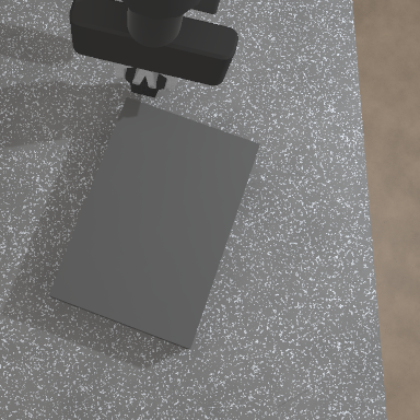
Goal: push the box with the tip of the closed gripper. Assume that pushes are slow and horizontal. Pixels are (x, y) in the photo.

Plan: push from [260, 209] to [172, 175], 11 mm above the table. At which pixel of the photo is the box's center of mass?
[156, 220]

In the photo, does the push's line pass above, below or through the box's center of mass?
Above it

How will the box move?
It slides, and turns counterclockwise by about 30° (seen from above).
